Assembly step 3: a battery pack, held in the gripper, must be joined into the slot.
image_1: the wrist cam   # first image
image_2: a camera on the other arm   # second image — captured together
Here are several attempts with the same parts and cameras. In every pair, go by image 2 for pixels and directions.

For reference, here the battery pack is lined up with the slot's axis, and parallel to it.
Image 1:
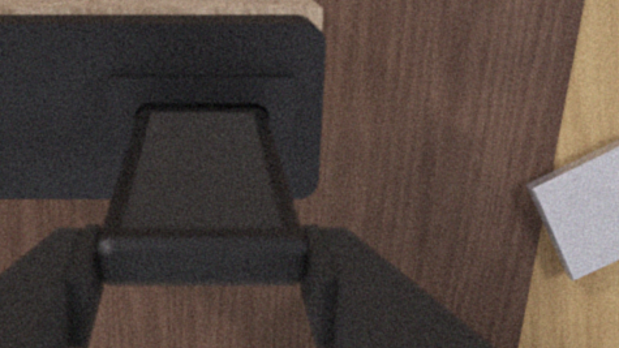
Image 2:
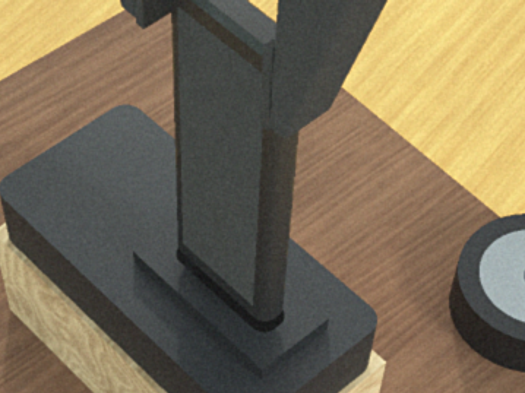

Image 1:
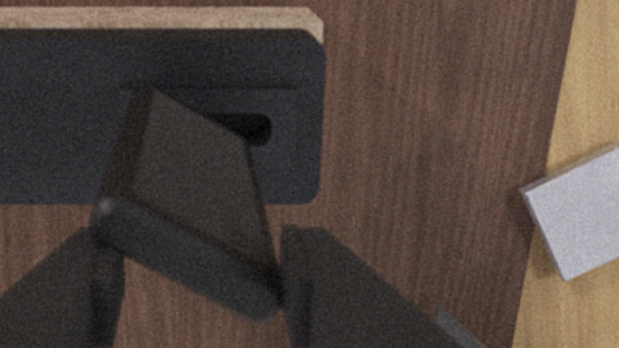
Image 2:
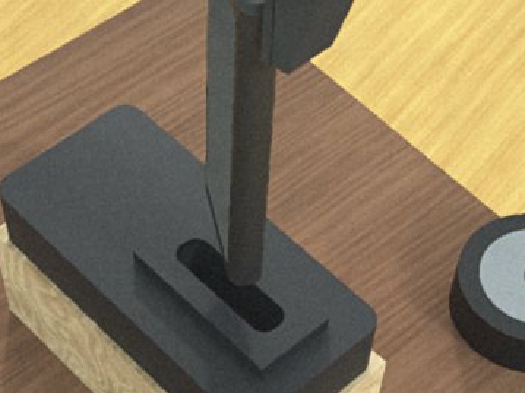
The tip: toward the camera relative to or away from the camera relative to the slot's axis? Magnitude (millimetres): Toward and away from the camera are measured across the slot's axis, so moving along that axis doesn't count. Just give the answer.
6 mm away

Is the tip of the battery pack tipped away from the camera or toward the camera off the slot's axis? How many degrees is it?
0°

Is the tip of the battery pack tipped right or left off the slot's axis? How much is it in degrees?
0°

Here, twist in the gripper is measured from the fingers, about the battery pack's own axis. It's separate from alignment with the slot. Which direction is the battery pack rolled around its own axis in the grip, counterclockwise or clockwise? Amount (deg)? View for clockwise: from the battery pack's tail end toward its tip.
31° clockwise

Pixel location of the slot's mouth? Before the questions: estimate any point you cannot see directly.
[229, 284]
